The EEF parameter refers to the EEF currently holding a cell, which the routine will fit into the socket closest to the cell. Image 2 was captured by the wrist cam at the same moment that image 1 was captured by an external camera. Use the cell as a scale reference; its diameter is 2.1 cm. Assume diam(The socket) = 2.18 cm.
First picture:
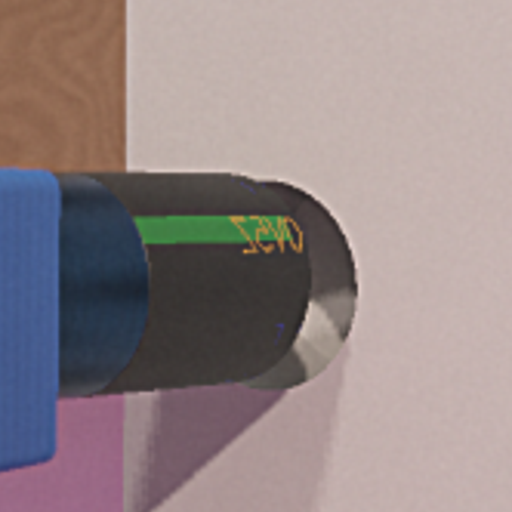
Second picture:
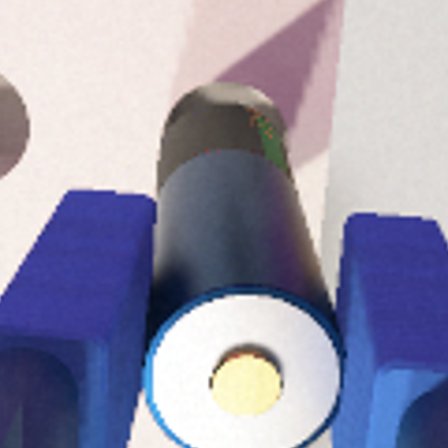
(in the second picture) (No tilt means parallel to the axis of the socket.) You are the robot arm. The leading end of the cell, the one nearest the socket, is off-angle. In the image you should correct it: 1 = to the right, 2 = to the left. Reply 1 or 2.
1

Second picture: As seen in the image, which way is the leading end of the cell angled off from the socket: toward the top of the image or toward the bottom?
top

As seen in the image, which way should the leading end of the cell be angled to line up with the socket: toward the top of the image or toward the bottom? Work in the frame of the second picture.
bottom

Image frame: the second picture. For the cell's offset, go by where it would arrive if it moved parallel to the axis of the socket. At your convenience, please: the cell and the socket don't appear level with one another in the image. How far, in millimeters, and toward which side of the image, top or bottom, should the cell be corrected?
Toward the top, 1.3 mm
